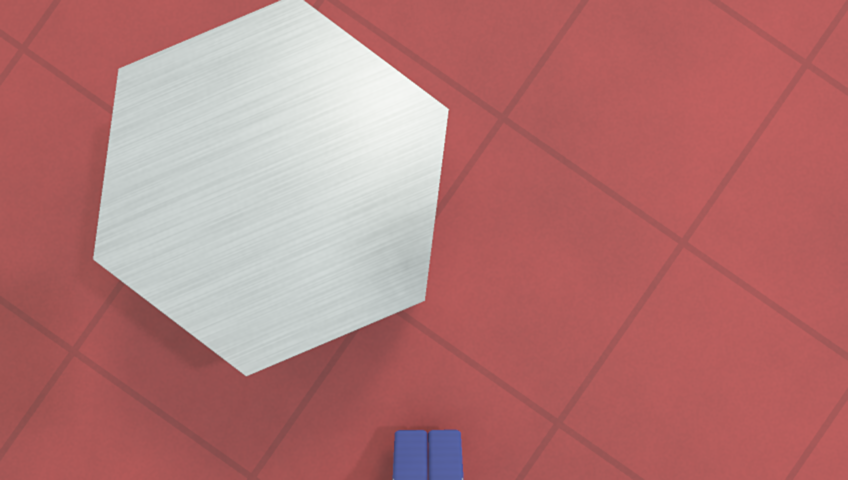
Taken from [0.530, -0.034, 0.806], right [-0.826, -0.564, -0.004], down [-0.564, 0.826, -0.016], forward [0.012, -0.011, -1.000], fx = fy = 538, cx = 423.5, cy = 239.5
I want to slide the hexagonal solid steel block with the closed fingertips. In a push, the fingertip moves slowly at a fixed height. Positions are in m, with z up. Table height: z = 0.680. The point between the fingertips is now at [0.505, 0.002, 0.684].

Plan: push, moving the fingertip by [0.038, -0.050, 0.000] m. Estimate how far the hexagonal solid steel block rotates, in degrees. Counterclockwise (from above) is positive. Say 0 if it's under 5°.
39
